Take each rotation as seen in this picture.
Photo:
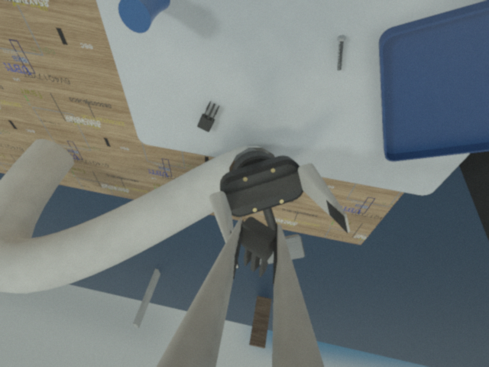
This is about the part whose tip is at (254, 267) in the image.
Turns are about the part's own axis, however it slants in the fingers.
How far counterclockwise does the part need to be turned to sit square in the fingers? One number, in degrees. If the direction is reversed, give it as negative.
31
